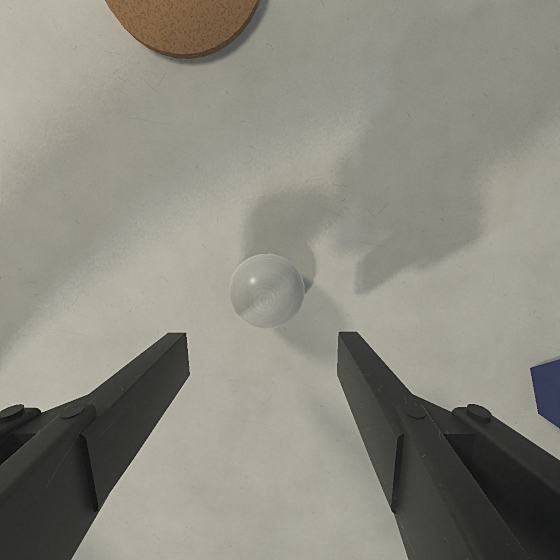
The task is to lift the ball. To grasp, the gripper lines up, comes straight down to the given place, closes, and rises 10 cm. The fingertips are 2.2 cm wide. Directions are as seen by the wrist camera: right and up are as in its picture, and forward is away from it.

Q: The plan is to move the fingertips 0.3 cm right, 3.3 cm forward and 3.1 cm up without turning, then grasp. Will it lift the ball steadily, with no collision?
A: Yes
